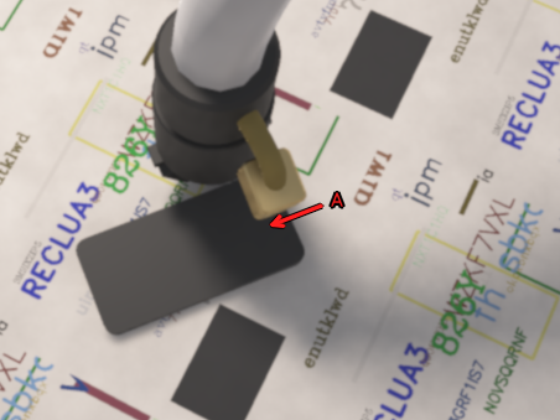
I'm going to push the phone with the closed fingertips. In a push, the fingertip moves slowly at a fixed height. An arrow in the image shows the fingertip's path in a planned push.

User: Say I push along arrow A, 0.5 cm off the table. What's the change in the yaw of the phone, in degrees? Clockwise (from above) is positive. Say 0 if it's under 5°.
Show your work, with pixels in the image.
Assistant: The push goes from (321, 205) to (272, 224).
In the image, it goes mostly left.
The center of mass is at (190, 252).
The push's line passes through the center of mass.
Pushing left, through the center of mass, slides it with almost no turn.
Answer: 0
